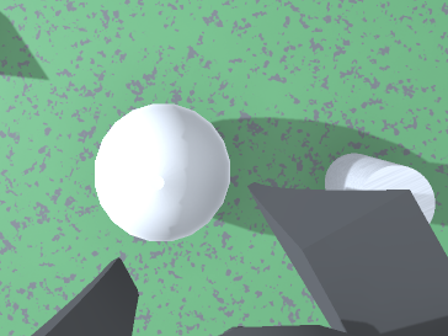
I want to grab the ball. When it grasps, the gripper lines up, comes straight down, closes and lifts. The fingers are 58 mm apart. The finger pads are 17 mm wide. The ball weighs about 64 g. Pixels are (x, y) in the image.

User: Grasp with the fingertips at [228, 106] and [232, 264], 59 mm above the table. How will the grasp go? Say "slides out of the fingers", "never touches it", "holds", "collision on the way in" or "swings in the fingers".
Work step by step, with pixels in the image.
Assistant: Way in: clear.
Between the pads: nothing. They close 7 mm short of it.
Answer: never touches it
